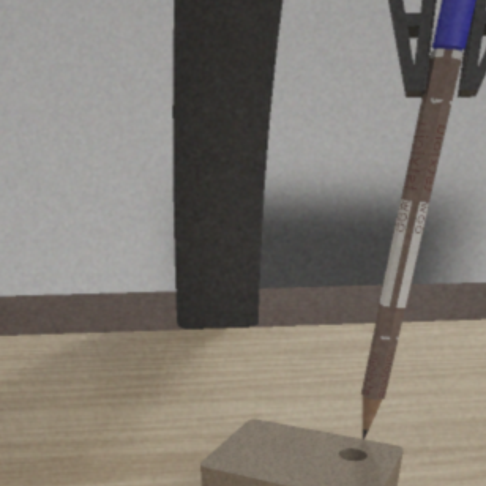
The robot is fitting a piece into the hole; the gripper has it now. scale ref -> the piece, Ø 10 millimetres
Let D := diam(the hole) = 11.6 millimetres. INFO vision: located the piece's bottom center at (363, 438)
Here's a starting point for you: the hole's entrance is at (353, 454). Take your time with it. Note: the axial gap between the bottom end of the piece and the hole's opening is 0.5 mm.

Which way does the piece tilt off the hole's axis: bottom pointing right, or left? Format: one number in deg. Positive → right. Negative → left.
-4.6
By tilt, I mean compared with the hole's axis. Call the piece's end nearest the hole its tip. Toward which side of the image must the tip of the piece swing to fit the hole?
Right
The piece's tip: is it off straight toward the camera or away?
Toward, by 3.1°.
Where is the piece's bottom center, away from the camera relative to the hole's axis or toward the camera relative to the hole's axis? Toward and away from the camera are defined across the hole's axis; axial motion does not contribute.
away
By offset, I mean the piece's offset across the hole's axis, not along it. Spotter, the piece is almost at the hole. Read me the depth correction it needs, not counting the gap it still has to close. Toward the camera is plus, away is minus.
+15.0 mm
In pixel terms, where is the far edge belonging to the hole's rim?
(353, 448)
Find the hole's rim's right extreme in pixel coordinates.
(367, 456)
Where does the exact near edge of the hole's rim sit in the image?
(352, 460)
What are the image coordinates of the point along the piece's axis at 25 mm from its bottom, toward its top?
(376, 381)
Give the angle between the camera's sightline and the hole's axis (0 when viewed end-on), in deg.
64.1
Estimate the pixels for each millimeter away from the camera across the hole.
1.1
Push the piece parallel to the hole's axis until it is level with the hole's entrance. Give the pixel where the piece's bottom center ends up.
(363, 439)
